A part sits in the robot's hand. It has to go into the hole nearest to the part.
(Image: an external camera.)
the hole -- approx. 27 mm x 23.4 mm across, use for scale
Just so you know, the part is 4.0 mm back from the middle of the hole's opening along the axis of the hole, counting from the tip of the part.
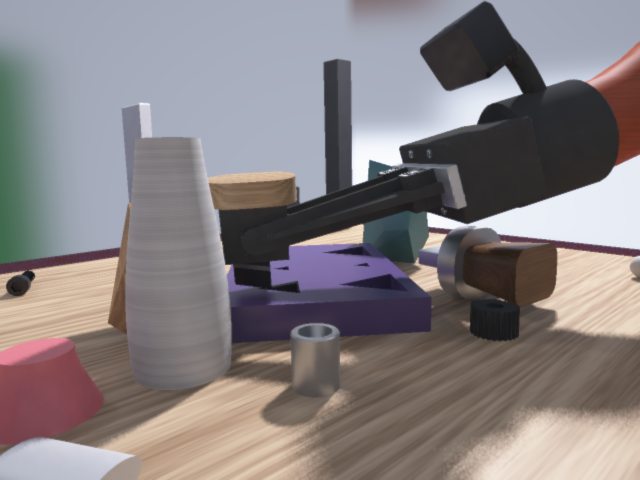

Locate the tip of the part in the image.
[259, 282]
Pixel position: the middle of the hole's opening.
[285, 287]
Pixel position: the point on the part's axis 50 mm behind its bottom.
[252, 205]
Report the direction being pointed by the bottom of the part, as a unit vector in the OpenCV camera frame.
[0.04, 0.97, 0.26]
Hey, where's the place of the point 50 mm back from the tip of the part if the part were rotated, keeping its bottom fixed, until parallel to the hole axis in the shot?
[255, 203]
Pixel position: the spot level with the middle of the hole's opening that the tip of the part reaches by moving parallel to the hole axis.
[259, 288]
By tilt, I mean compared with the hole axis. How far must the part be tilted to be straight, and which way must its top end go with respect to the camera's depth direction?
6 degrees, top end away from the camera
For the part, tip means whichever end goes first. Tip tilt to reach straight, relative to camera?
6° toward the camera.
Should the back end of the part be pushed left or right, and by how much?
Right, 2°
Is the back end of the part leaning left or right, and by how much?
Left, 2°
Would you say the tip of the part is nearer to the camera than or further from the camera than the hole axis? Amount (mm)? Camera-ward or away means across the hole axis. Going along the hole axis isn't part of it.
Unclear from this view: probably between 6.0 mm nearer and 5.0 mm further. I'd look again from closer, or from another side.
